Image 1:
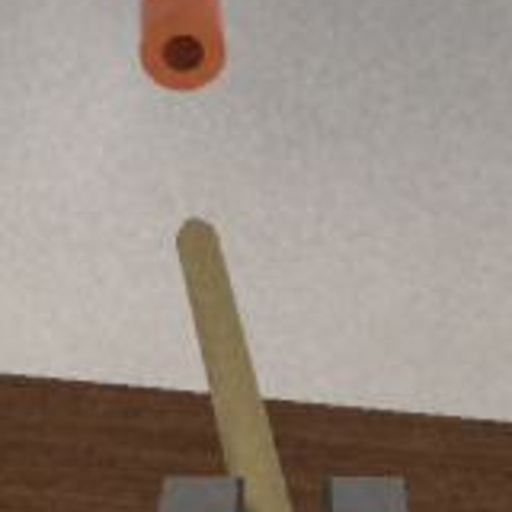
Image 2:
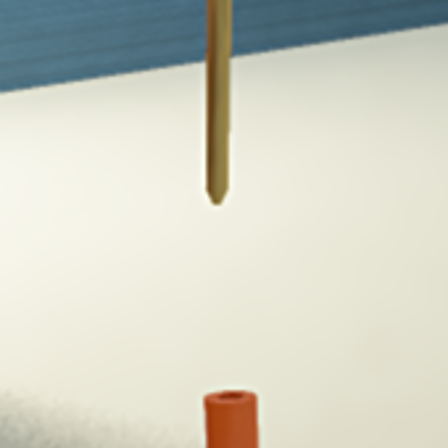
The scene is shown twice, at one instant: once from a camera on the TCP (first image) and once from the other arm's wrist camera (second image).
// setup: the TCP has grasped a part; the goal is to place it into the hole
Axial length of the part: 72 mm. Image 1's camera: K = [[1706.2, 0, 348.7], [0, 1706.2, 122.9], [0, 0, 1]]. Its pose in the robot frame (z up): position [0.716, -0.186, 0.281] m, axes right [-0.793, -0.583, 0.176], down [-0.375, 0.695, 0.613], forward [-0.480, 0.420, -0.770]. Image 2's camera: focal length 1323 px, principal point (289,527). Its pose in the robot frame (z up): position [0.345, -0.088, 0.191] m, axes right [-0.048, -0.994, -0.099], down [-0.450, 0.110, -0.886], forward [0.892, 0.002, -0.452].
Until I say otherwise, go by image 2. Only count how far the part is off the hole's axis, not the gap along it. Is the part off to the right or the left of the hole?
It's off to the left.

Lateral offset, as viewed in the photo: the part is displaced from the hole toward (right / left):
Left

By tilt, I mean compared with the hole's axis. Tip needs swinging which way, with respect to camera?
Toward the camera.

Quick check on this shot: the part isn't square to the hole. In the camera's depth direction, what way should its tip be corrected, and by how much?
Toward the camera, 5°

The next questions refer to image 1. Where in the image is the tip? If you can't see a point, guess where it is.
(193,225)

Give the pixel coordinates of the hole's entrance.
(183,53)

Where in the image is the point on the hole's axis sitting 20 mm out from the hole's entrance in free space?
(187,125)

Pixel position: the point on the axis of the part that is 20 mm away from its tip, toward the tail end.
(217,322)

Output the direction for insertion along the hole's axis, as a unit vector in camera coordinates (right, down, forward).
[-0.11, -0.51, 0.86]

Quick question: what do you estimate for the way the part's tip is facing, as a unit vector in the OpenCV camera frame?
[-0.21, -0.49, 0.84]

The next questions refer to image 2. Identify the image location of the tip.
(216,204)

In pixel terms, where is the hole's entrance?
(230,396)

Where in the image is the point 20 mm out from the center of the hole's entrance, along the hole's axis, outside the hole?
(225,306)

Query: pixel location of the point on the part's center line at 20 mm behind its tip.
(218,105)

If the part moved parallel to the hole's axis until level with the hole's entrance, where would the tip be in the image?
(226,397)

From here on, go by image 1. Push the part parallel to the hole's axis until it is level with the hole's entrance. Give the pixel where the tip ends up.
(183,60)
